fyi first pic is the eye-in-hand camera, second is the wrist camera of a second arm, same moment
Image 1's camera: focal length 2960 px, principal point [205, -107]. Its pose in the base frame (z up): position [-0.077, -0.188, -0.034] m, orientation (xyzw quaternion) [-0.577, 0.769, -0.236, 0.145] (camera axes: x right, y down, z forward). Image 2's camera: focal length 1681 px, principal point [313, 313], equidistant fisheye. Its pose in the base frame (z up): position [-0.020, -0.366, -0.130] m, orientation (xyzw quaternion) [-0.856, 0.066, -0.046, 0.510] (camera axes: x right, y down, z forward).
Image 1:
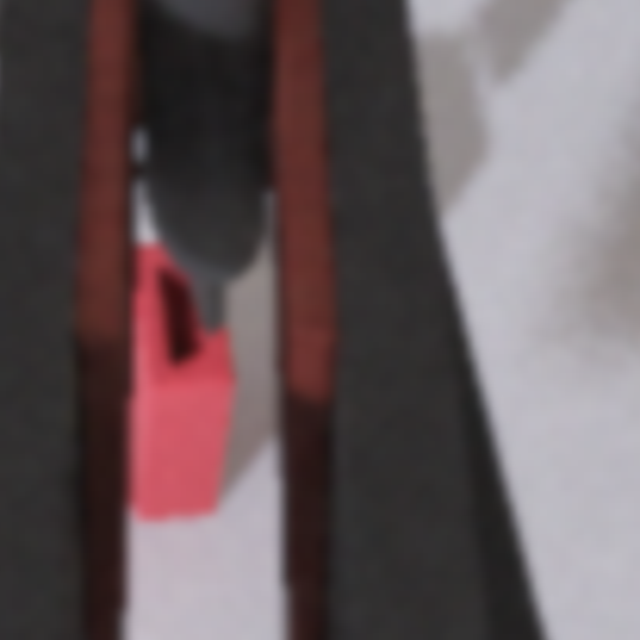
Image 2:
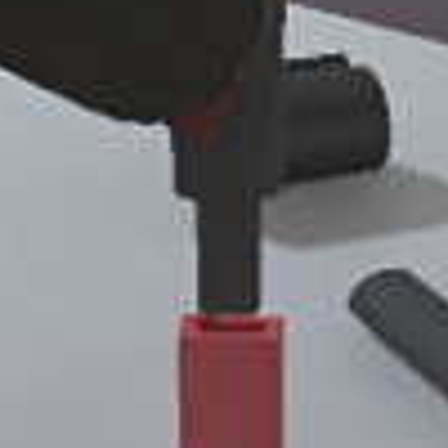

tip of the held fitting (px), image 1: [205, 294]
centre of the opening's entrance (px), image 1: [182, 310]
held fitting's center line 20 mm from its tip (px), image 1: [205, 155]
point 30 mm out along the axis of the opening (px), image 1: [204, 94]
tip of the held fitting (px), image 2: [229, 313]
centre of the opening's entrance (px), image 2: [230, 326]
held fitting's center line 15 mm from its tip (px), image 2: [228, 172]
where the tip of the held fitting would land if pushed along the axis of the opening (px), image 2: [230, 333]
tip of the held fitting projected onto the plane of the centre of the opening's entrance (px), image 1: [203, 308]
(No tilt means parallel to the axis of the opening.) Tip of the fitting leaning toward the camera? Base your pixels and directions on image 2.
Yes
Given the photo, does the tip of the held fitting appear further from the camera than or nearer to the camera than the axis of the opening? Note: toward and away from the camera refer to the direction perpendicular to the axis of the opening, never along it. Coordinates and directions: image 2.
nearer
